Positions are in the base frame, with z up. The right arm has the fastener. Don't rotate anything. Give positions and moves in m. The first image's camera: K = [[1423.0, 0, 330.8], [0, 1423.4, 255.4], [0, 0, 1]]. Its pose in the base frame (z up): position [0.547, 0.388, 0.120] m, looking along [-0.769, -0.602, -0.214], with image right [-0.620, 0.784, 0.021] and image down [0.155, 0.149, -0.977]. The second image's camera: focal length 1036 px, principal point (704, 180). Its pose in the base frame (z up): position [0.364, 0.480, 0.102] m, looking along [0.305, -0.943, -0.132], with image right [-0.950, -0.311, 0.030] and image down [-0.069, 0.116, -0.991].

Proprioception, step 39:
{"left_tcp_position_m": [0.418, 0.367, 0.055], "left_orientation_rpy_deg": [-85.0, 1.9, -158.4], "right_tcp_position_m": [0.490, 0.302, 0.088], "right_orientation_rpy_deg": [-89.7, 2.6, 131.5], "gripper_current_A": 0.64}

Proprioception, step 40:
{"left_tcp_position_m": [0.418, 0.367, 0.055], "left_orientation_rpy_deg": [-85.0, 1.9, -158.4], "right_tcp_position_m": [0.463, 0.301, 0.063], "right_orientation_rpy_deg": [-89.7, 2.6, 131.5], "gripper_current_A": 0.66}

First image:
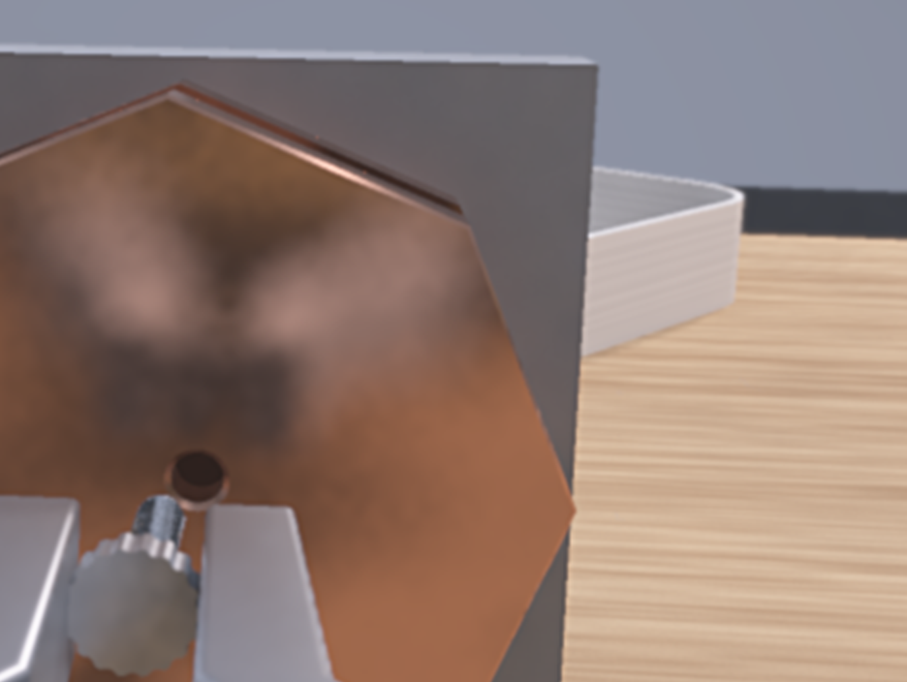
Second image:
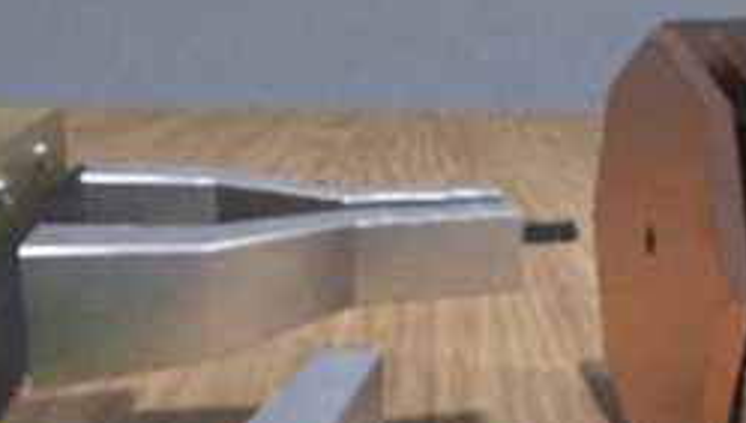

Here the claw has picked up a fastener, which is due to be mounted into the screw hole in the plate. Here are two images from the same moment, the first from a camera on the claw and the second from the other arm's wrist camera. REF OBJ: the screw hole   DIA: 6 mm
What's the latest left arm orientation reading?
[-85.0, 1.9, -158.4]

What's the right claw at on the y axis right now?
0.301
